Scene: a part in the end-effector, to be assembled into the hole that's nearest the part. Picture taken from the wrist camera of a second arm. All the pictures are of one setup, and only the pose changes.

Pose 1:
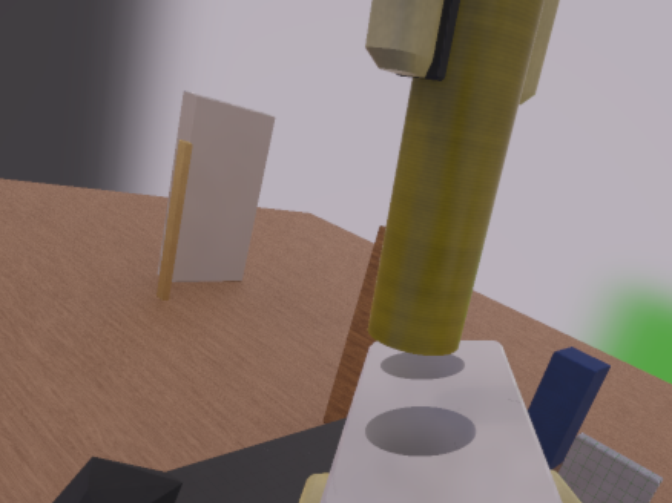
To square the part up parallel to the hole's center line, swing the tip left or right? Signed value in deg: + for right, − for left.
12
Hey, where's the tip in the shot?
(413, 336)

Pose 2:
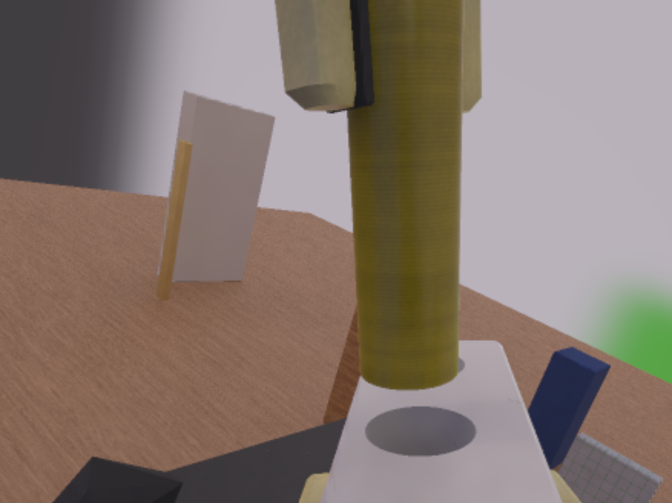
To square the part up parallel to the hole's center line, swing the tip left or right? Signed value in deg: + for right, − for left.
0
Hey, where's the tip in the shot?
(408, 370)

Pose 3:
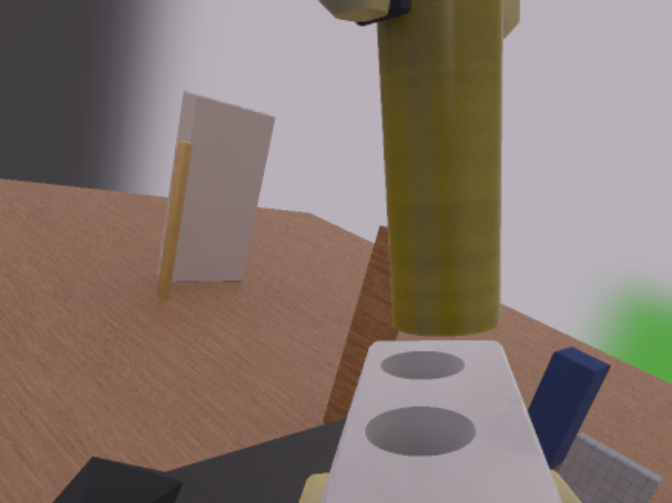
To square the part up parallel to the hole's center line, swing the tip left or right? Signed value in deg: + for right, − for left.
-2
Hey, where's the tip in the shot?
(446, 322)

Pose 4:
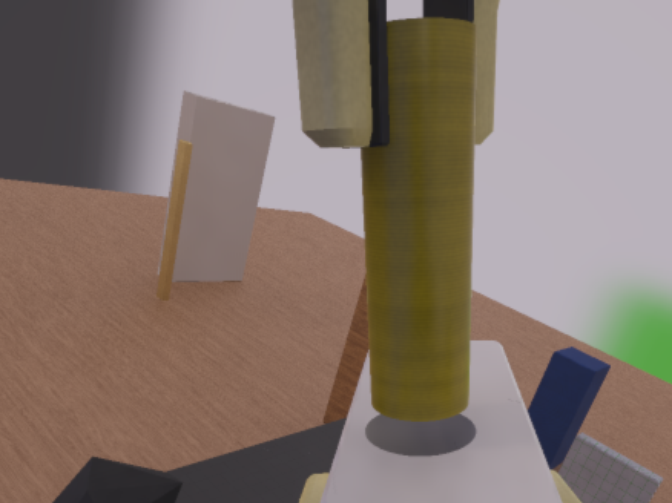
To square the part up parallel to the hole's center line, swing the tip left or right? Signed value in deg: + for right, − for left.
0
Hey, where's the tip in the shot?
(419, 400)

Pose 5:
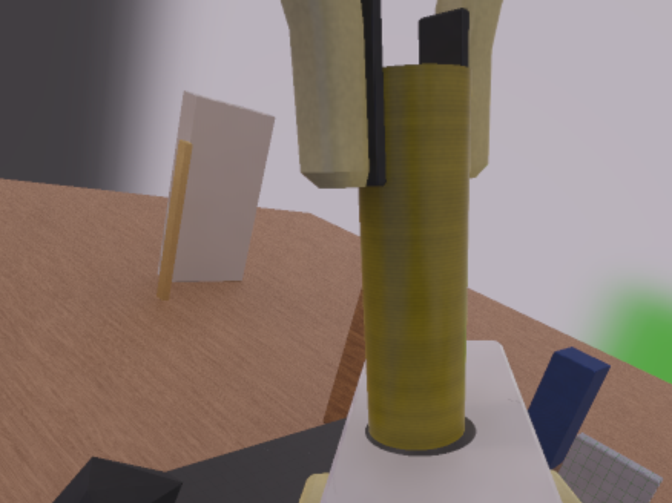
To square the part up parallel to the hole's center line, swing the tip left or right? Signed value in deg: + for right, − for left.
0
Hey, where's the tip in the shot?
(416, 427)

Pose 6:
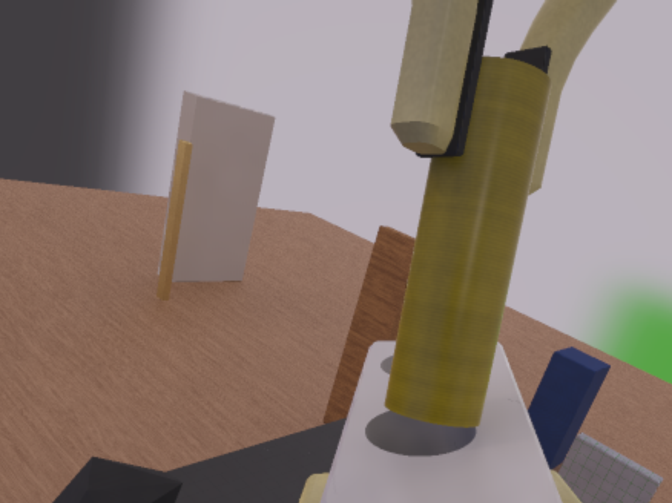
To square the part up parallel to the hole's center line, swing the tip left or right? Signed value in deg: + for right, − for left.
11
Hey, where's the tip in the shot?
(431, 413)

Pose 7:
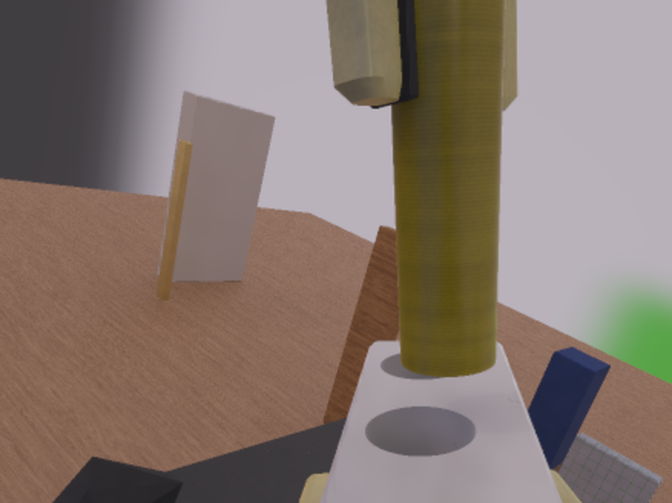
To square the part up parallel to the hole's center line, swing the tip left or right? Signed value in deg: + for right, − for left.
-1
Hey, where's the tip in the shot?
(447, 359)

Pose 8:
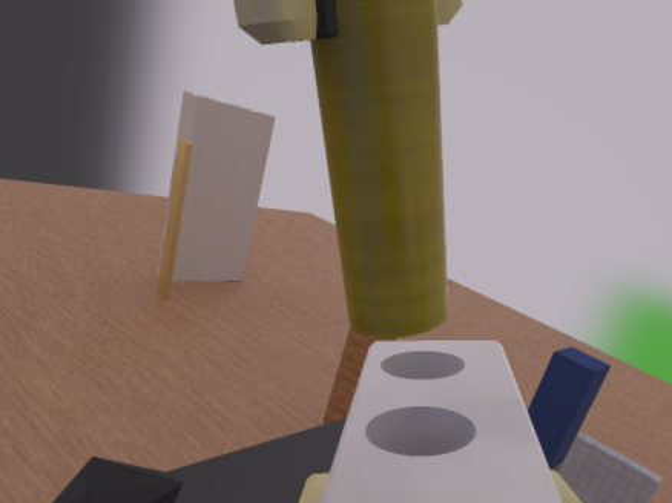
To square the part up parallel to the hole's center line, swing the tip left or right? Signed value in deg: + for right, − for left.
-3
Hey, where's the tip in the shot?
(398, 314)
